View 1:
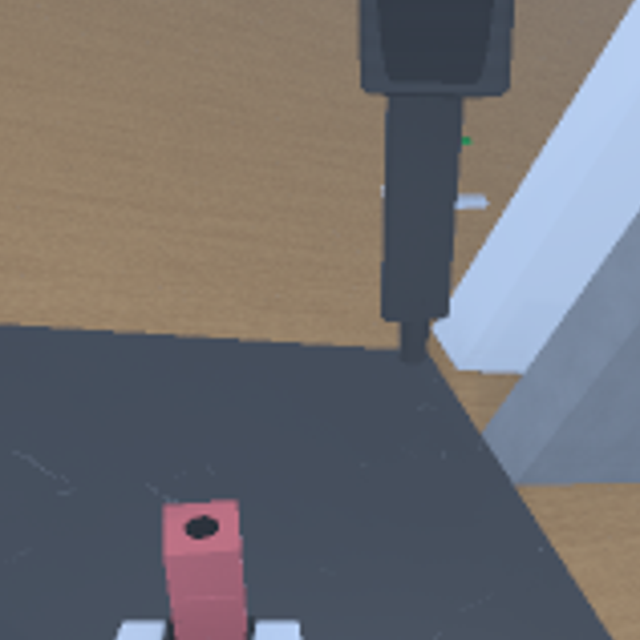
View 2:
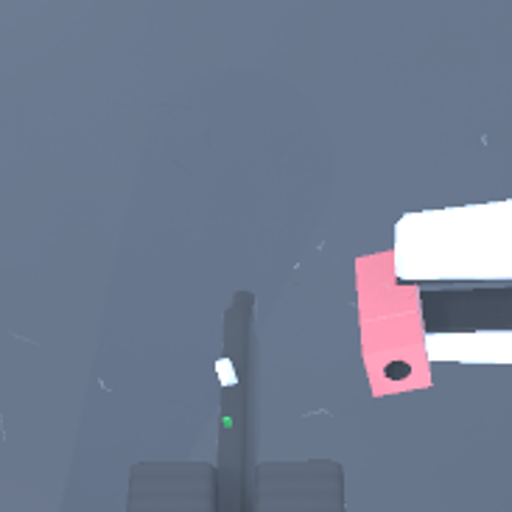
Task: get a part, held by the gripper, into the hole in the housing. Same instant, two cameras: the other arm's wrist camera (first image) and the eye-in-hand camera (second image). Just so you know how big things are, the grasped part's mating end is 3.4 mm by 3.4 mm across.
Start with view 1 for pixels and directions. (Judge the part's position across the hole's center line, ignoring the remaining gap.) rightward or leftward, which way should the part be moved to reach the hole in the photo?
leftward
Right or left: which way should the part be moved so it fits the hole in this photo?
left
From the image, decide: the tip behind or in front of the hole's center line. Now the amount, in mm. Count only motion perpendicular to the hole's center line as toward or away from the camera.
18 mm behind
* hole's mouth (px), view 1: (201, 527)
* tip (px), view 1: (412, 357)
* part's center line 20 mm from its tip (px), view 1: (419, 208)
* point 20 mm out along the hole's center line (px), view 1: (185, 387)
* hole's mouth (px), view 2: (397, 370)
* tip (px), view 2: (242, 300)
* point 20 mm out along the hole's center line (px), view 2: (407, 467)
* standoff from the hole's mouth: 11 mm
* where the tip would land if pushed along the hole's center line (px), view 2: (244, 250)
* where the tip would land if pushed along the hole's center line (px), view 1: (408, 427)
